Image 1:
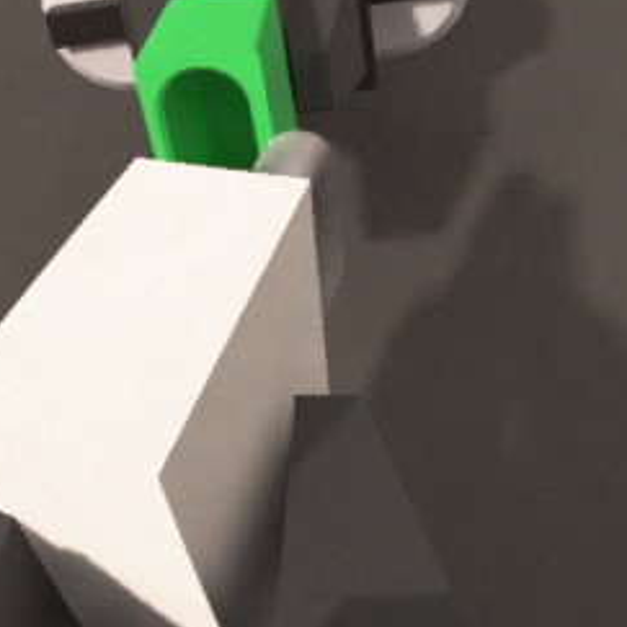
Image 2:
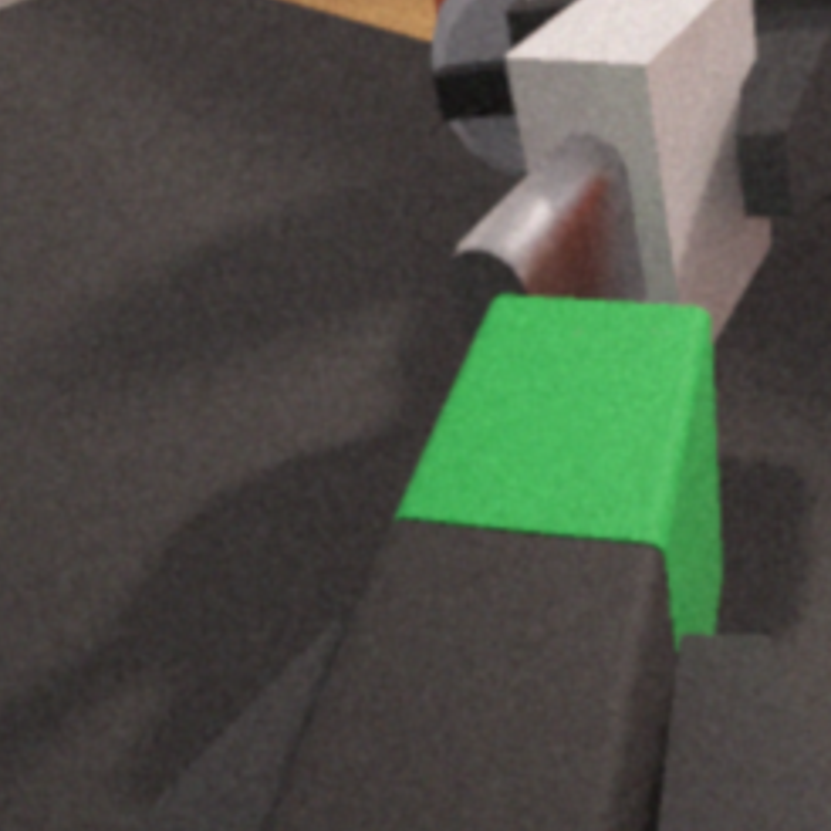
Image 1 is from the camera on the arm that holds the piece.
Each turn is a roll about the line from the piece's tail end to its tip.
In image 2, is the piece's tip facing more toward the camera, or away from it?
toward
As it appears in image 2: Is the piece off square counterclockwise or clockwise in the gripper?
clockwise
